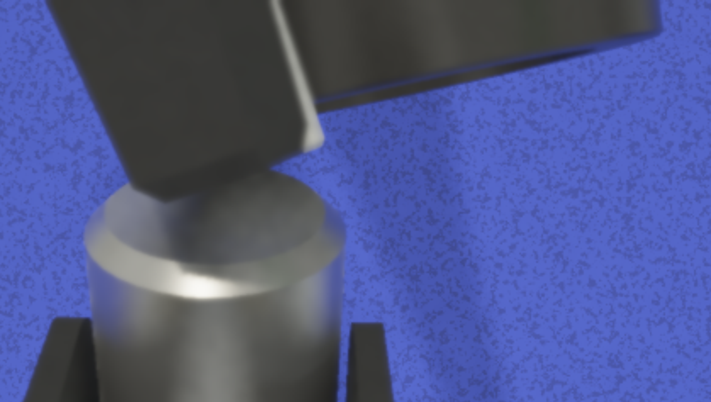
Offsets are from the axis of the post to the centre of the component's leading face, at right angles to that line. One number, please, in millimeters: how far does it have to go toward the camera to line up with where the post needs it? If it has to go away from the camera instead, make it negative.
+3.5 mm
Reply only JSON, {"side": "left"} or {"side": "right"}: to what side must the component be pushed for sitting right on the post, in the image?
{"side": "left"}
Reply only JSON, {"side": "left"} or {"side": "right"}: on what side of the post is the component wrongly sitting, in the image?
{"side": "right"}
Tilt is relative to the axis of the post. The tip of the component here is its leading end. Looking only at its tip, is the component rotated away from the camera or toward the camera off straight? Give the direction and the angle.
Toward the camera, 24°
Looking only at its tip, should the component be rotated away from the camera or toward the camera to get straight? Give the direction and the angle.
Away from the camera, 24°
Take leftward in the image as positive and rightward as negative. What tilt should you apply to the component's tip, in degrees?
13°
